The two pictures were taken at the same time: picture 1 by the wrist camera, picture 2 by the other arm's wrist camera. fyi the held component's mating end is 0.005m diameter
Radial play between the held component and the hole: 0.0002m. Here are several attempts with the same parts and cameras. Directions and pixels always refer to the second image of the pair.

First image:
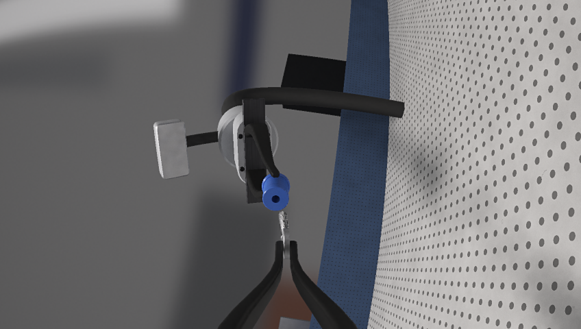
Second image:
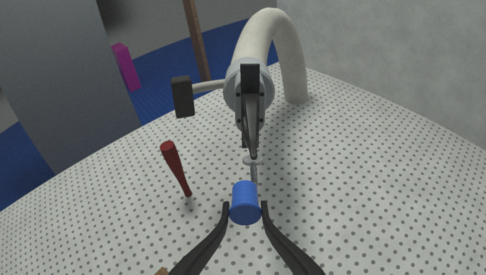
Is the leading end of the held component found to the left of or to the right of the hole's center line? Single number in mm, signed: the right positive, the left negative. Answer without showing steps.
+6.8
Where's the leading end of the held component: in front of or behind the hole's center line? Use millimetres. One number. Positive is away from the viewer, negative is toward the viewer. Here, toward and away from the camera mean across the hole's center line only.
+4.3
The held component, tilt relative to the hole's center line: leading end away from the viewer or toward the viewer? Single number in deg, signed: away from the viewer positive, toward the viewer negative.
-2
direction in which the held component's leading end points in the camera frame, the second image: [0.00, 0.46, -0.89]

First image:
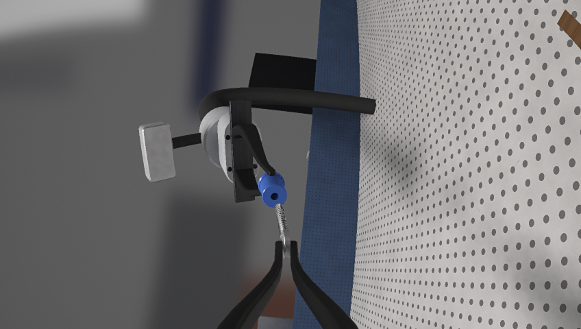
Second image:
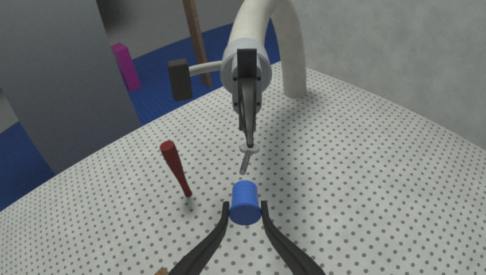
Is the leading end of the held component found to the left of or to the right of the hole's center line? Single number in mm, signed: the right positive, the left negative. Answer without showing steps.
-1.6
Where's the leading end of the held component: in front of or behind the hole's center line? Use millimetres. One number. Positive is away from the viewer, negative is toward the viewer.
+0.5
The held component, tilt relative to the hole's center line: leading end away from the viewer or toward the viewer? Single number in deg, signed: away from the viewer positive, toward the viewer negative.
+1
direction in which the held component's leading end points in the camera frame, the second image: [-0.18, 0.50, -0.85]

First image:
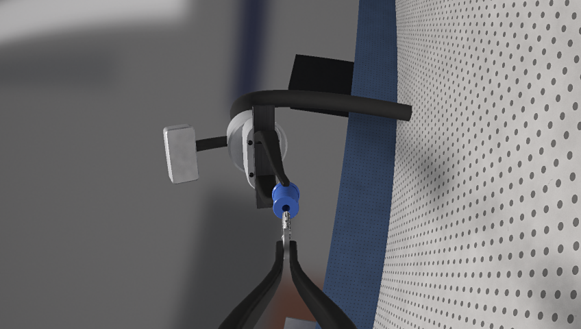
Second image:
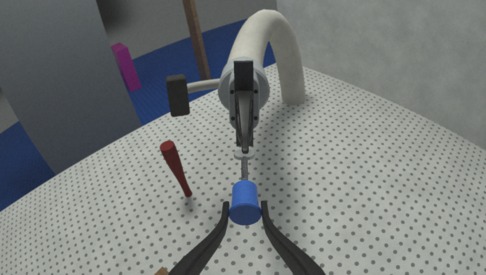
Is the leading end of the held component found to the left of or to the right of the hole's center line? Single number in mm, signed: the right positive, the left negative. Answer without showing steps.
0.0
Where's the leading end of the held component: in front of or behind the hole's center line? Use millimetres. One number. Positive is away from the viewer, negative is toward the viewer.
0.0
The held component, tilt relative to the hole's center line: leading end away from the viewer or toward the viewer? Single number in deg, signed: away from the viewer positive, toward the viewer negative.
0
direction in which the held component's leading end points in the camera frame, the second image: [0.00, 0.49, -0.87]

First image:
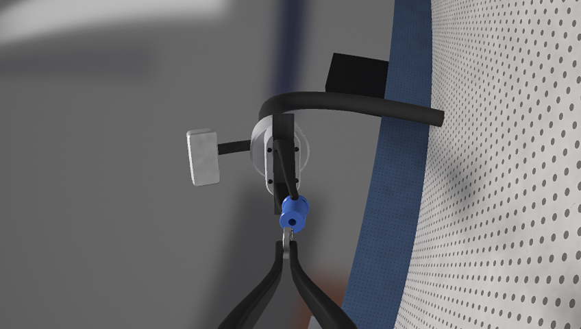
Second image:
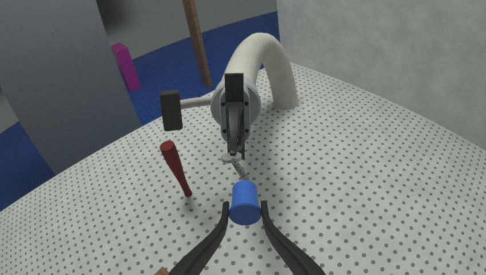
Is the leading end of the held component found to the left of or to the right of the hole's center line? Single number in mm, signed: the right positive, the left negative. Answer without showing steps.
+1.2
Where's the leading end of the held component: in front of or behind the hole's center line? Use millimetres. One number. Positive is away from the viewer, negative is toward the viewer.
-0.8
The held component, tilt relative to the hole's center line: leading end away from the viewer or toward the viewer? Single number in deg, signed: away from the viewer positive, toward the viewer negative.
-4
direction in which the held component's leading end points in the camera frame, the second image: [0.35, 0.40, -0.85]

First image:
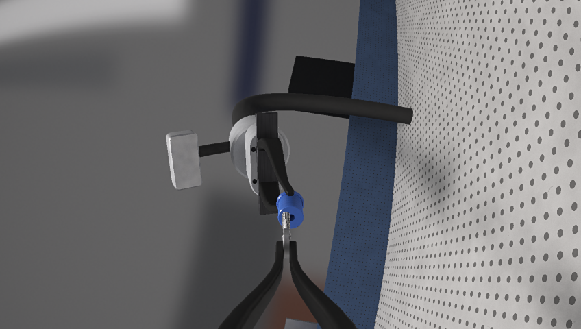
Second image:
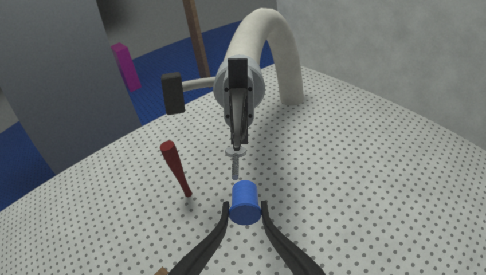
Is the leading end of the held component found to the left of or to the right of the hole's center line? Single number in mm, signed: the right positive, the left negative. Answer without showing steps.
-6.6
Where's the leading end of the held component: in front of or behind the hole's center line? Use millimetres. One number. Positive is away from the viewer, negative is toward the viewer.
-3.0
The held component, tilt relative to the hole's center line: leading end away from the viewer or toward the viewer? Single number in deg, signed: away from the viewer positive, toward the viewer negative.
0
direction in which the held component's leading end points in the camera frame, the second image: [0.01, 0.49, -0.87]
